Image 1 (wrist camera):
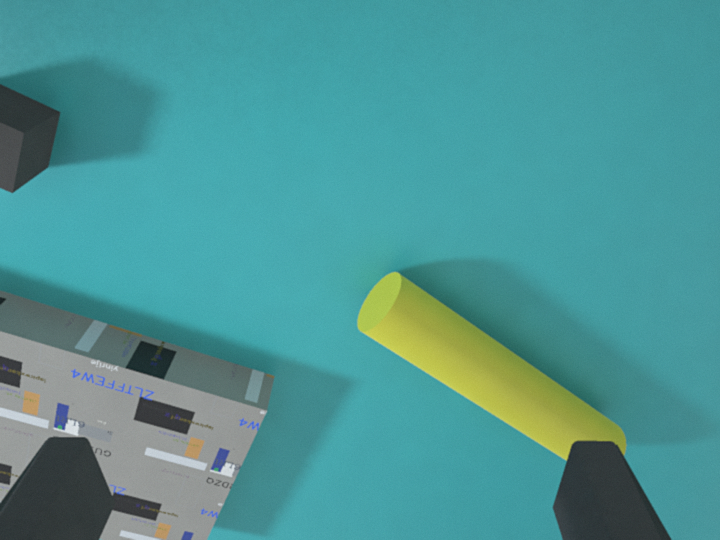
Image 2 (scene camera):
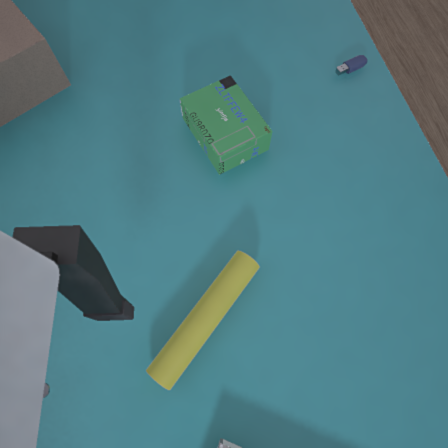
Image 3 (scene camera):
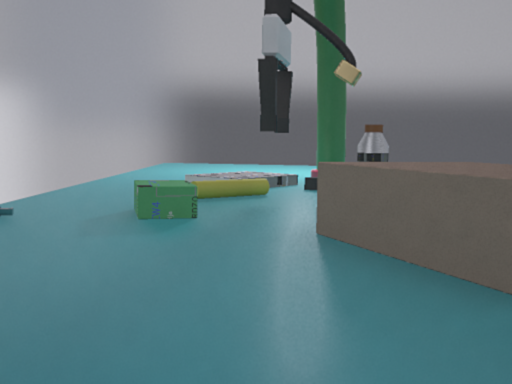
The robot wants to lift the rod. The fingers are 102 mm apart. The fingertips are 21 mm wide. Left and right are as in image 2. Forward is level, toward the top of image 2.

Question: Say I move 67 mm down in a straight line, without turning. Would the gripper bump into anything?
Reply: No
